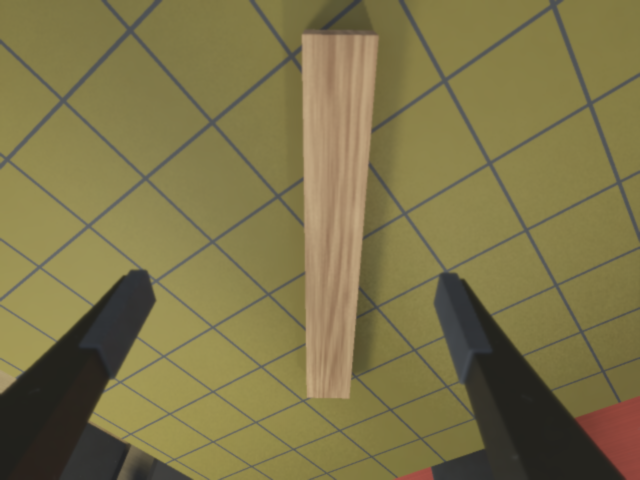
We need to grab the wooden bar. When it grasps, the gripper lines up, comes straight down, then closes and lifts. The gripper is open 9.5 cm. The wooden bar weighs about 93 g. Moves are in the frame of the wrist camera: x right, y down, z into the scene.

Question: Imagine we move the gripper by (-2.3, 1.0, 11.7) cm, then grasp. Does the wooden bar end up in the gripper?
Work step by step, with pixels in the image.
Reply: Open fingertips: (194, 279) and (345, 281)
Their height above the table: 0.9 cm
Way in: a finger hits the wooden bar at (346, 300).
Answer: No.
